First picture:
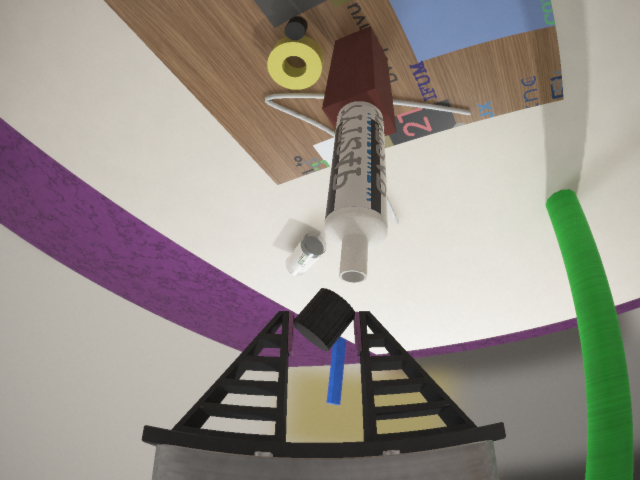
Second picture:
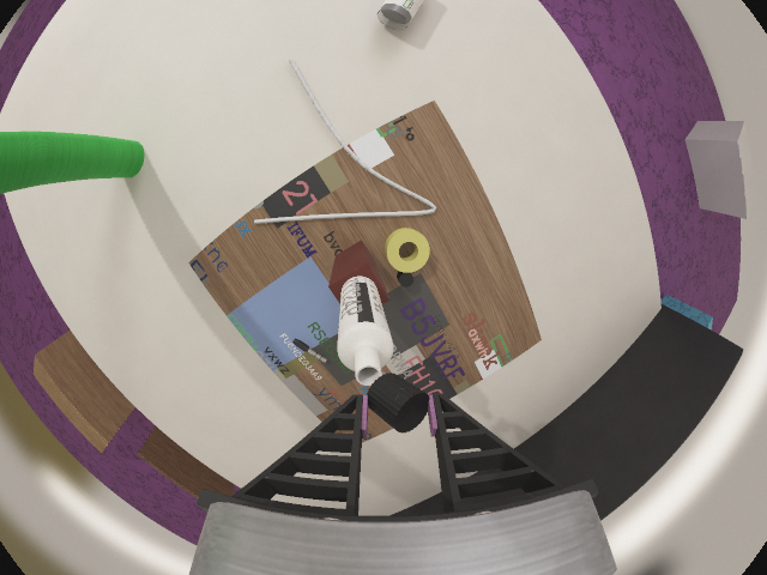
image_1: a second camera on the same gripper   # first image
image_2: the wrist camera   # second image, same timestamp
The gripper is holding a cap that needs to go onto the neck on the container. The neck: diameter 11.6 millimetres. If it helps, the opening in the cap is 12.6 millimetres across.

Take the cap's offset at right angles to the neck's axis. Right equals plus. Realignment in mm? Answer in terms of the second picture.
-5 mm
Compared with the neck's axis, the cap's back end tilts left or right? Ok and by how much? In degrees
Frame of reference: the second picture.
Right, 32°
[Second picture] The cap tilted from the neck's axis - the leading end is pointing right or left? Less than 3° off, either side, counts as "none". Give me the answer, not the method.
Left
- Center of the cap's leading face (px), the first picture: [337, 303]
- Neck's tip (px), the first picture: [353, 277]
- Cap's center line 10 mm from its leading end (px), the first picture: [321, 322]
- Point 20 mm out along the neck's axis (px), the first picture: [349, 323]
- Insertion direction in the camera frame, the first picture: [0.12, -0.82, 0.56]
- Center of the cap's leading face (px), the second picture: [383, 392]
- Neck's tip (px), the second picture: [368, 375]
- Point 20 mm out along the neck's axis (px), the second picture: [372, 406]
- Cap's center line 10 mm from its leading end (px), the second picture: [400, 404]
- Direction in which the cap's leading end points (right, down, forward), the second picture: [-0.62, -0.21, 0.75]
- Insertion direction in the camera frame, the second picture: [-0.11, -0.31, 0.94]
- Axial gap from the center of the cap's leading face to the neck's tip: 12 mm
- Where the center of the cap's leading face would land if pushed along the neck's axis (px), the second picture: [380, 375]
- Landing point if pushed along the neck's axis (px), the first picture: [340, 276]
